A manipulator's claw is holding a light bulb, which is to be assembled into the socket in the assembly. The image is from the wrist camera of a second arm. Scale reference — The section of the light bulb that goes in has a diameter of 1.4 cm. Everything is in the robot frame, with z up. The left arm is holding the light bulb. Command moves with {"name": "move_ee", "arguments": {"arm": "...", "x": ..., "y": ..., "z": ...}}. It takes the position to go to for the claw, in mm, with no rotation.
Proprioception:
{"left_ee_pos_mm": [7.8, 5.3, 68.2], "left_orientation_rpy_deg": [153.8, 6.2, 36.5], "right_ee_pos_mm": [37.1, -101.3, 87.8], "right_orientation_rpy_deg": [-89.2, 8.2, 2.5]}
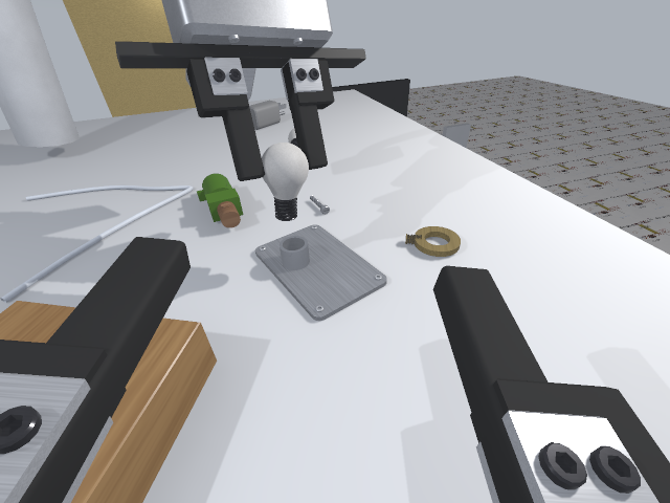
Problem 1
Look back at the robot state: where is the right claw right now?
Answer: [37.1, -101.3, 87.8]

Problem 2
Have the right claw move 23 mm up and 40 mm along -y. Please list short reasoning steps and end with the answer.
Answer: Now at [37.1, -101.3, 87.8]
Move by [0.0, -40.0, 23.0]
x: 37.1 + 0.0 = 37.1
y: -101.3 - 40.0 = -141.3
z: 87.8 + 23.0 = 110.8
Final answer: {"name": "move_ee", "arguments": {"arm": "right", "x": 37.1, "y": -141.3, "z": 110.8}}

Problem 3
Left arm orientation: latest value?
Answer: [153.8, 6.2, 36.5]
